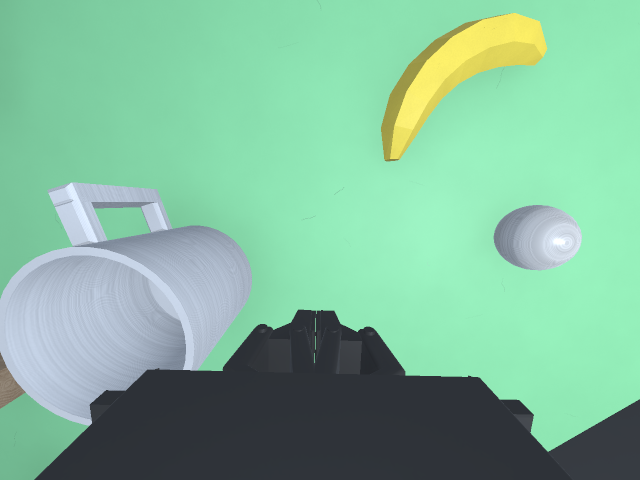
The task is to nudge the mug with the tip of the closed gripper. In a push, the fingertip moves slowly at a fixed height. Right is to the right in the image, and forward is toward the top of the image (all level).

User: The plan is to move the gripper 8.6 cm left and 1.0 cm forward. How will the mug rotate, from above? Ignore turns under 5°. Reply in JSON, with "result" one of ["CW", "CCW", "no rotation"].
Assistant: {"result": "no rotation"}

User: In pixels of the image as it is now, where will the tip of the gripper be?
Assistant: (148, 310)

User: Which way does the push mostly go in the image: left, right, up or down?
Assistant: left
